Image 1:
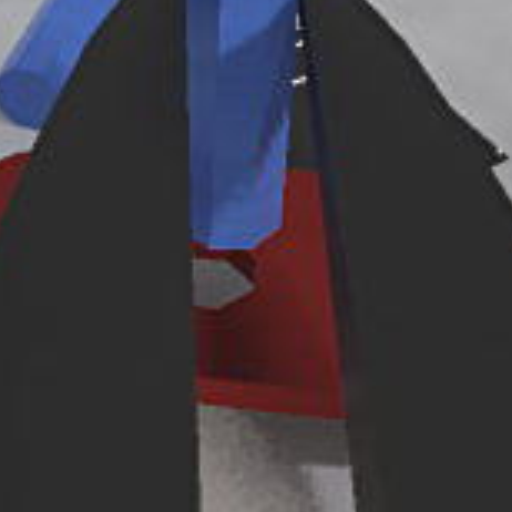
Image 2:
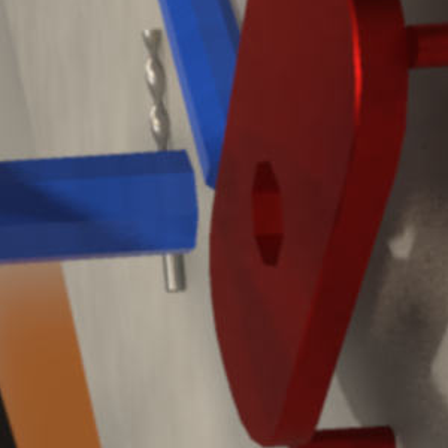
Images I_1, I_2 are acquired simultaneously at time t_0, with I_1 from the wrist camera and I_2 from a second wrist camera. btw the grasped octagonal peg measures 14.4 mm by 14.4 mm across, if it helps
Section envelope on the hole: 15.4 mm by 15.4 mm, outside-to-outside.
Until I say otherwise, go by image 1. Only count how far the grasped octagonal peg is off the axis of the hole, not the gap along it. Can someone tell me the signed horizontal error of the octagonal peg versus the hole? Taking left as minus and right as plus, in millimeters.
+3.3 mm

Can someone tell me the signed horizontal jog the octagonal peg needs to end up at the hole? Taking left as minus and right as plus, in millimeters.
-3.3 mm
